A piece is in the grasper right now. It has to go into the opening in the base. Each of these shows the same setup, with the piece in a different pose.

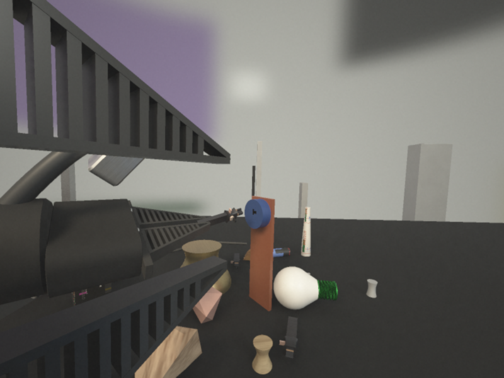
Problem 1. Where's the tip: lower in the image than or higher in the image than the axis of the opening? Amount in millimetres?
2.8 mm higher
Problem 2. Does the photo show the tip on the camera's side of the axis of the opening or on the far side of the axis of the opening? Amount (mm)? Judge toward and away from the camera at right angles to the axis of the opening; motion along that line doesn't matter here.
4.0 mm to the camera's side
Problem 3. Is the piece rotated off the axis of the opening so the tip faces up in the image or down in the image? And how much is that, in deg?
9.1° up
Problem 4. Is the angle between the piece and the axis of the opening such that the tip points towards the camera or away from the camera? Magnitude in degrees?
3.4° towards
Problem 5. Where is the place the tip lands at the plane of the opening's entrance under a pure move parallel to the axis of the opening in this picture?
(256, 209)

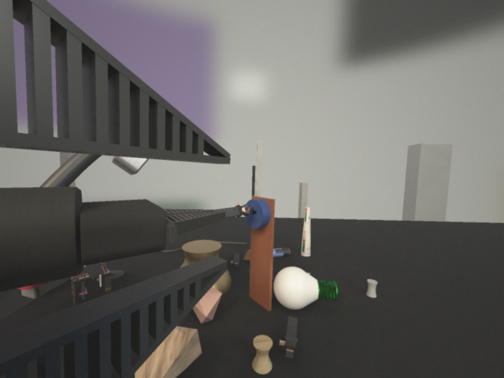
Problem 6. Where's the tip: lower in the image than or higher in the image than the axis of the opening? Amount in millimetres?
4.5 mm higher
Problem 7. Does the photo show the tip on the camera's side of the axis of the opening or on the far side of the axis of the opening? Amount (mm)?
1.3 mm to the camera's side
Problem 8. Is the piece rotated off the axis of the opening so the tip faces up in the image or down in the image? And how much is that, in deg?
1.3° up
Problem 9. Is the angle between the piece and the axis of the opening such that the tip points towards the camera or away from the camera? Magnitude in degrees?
4.1° away
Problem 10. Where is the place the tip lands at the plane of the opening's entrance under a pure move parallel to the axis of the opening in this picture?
(254, 208)

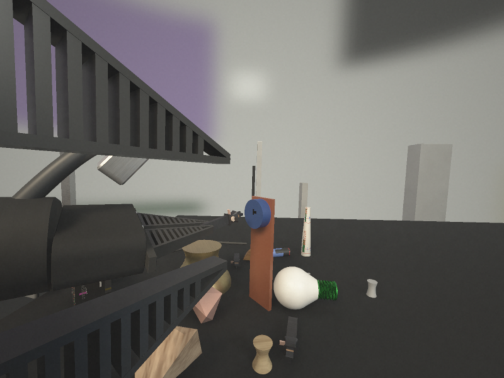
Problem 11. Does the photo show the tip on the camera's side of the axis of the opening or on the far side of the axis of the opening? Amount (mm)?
1.6 mm to the far side
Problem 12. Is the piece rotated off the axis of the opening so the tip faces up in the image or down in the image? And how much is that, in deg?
11.6° up
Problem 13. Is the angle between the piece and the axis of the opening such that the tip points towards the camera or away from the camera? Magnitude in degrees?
2.7° away
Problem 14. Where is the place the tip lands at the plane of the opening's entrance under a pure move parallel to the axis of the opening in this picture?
(253, 212)

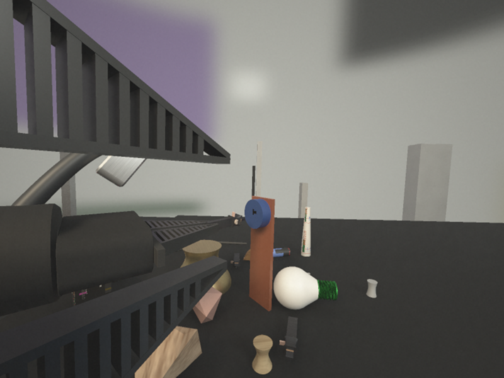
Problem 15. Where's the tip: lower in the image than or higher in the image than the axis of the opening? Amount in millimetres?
6.2 mm lower
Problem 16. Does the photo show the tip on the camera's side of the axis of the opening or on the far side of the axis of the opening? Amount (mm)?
2.4 mm to the far side
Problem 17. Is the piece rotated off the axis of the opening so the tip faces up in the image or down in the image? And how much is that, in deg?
3.5° up
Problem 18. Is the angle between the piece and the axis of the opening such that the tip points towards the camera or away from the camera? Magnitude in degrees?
12.4° away
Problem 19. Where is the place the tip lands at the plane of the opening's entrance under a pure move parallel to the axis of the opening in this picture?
(253, 216)

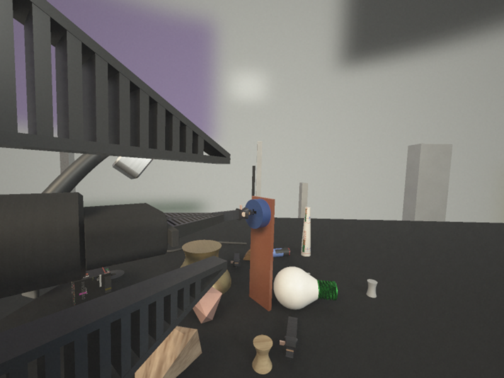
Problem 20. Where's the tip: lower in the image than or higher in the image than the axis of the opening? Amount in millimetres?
0.0 mm
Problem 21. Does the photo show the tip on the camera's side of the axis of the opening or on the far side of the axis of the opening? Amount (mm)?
0.0 mm
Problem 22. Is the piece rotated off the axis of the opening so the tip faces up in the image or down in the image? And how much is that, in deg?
0.0°
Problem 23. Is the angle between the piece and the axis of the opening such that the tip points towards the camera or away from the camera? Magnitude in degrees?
0.0°
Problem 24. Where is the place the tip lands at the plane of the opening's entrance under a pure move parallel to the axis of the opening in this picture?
(254, 212)

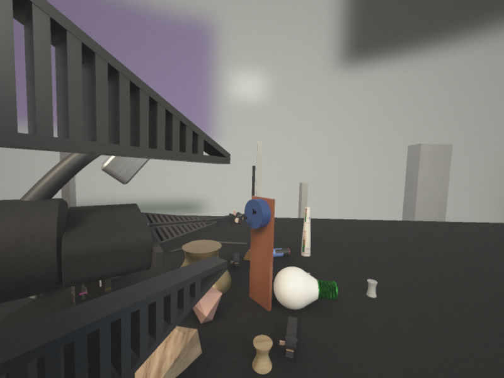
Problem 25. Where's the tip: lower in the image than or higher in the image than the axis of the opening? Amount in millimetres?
4.8 mm lower
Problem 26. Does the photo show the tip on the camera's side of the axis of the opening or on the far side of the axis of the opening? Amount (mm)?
1.1 mm to the far side
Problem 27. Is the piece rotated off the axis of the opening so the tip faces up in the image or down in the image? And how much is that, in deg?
1.8° up
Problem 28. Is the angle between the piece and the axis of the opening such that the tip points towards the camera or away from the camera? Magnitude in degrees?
2.2° away
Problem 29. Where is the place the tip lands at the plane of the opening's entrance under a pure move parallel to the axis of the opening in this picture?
(254, 215)

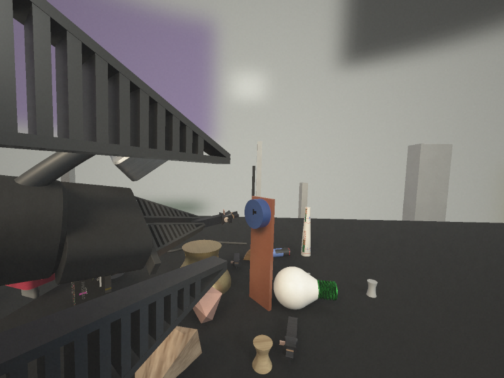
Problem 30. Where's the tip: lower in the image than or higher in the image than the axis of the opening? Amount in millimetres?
0.4 mm lower
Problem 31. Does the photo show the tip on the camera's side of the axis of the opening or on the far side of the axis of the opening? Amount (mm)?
4.6 mm to the far side
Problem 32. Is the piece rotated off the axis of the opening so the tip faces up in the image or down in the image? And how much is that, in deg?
5.7° up
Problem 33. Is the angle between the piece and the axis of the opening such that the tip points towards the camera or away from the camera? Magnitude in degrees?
13.1° towards
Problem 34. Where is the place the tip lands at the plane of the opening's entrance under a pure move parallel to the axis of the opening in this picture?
(252, 212)
